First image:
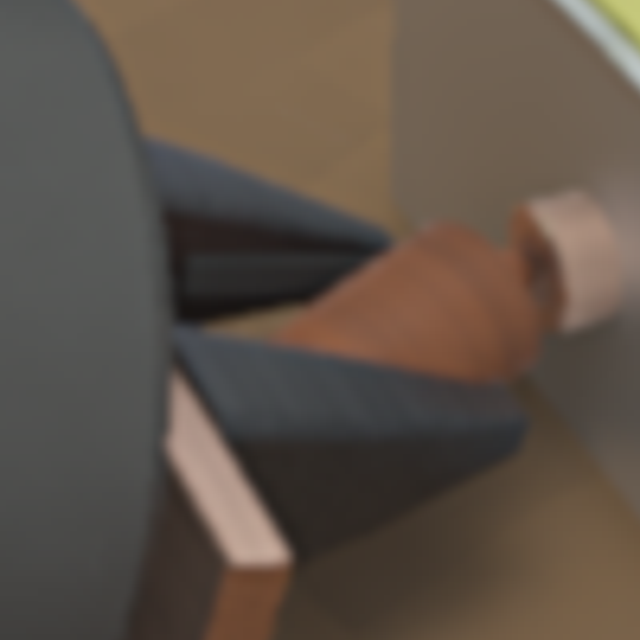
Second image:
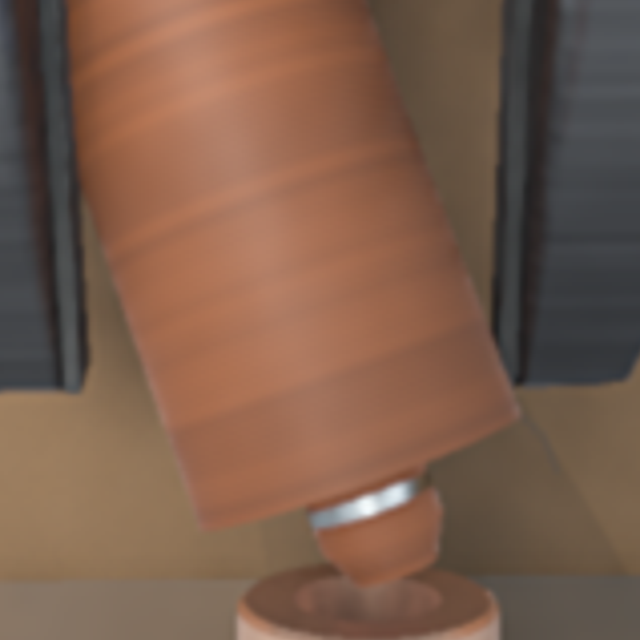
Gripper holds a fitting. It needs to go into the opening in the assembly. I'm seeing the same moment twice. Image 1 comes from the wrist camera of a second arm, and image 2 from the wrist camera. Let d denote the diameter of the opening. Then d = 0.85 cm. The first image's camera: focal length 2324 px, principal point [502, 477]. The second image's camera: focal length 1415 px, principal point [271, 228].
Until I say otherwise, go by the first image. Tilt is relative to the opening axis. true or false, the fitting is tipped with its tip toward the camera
false

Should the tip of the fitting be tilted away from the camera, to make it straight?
No

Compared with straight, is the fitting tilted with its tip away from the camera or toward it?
It's tilted with its tip away from the camera.

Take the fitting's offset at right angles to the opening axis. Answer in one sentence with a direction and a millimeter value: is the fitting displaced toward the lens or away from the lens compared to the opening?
It is displaced 1.7 mm away from the lens.

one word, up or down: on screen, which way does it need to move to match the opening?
down

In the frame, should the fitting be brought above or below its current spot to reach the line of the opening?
Below

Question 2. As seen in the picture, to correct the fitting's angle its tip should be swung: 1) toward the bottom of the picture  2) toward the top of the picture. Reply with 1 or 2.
1

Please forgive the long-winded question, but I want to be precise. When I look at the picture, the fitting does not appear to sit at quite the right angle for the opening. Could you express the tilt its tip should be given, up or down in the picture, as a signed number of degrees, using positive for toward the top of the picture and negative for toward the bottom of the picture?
-19°

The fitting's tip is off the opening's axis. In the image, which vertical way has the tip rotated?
Up
